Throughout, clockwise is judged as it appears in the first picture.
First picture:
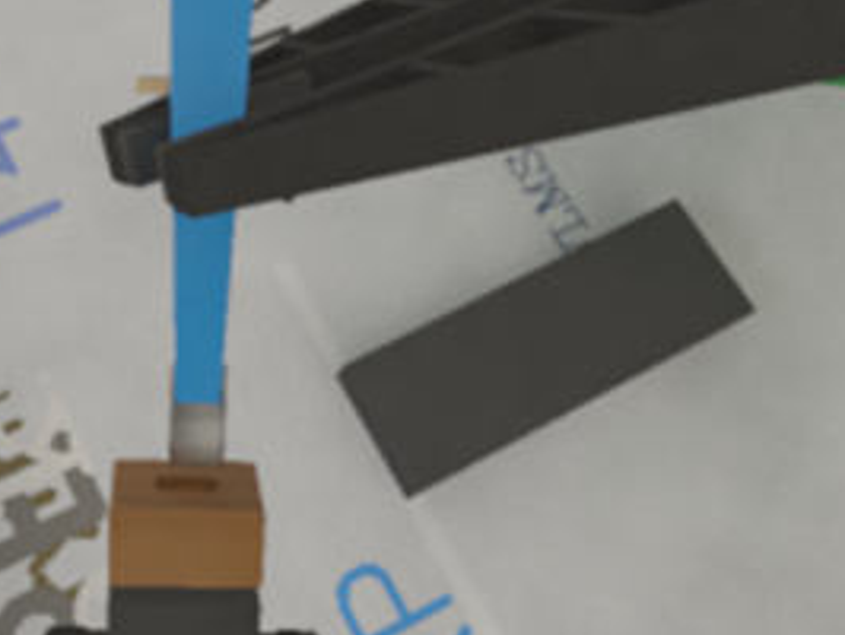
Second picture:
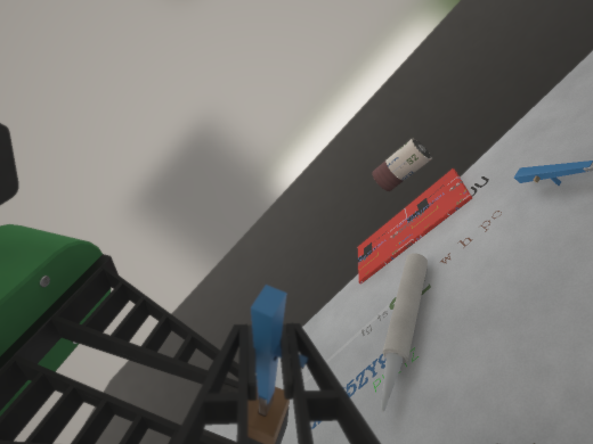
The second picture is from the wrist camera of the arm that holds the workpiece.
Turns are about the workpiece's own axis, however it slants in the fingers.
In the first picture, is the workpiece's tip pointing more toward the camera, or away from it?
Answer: Away
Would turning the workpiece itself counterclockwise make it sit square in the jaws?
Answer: Yes
